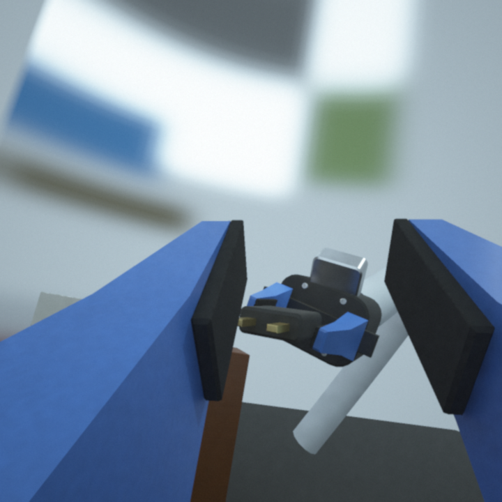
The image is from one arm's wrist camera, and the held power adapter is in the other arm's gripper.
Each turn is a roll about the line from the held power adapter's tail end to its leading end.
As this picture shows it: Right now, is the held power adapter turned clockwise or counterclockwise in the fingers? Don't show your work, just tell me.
Counterclockwise
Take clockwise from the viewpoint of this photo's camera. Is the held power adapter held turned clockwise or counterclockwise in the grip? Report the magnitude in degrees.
Counterclockwise, 16 degrees
